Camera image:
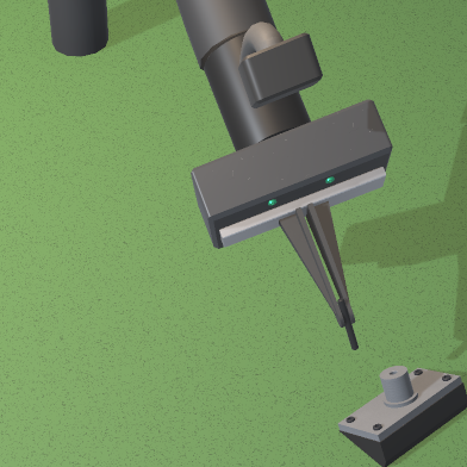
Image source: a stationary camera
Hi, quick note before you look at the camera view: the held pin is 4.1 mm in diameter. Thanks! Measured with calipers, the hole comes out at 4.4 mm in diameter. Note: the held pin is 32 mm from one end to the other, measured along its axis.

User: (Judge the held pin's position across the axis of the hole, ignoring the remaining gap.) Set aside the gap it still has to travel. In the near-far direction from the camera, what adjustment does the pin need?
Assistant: Move it farther from the camera.
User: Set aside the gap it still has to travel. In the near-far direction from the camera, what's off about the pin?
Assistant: It's too near the camera.
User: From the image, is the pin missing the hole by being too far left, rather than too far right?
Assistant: Yes
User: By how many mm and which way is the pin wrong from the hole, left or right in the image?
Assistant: 16.5 mm left
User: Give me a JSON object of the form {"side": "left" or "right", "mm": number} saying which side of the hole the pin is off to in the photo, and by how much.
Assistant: {"side": "left", "mm": 16.5}
